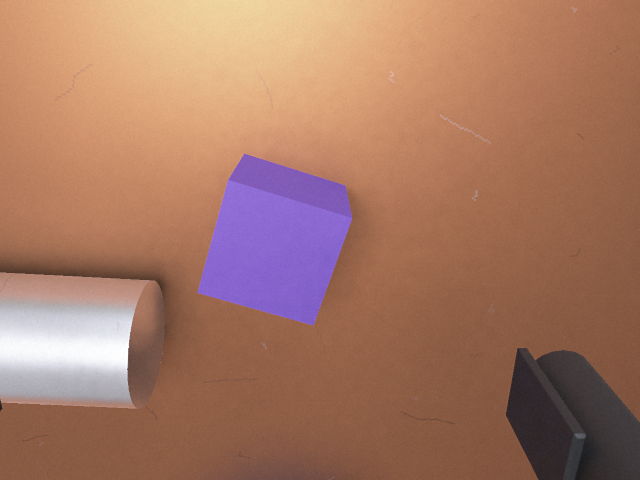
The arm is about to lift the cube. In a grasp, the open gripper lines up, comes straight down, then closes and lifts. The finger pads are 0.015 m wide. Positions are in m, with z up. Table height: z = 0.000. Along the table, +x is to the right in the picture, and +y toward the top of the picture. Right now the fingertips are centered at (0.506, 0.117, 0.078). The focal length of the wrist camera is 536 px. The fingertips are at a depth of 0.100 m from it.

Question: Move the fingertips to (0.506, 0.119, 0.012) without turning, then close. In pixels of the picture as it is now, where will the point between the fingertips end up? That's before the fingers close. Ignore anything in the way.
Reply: (277, 245)

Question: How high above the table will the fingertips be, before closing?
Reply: 0.012 m

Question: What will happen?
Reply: It's held firmly, and lifts cleanly.

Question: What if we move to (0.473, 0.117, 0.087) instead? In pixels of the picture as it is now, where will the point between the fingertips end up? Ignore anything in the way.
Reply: (56, 407)

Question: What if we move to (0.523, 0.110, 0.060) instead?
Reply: (339, 355)

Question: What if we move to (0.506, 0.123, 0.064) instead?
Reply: (261, 316)

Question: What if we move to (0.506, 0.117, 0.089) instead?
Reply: (248, 415)

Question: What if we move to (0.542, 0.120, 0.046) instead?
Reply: (418, 288)

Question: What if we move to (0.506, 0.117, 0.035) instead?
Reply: (272, 280)

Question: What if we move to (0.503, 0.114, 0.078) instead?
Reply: (241, 394)
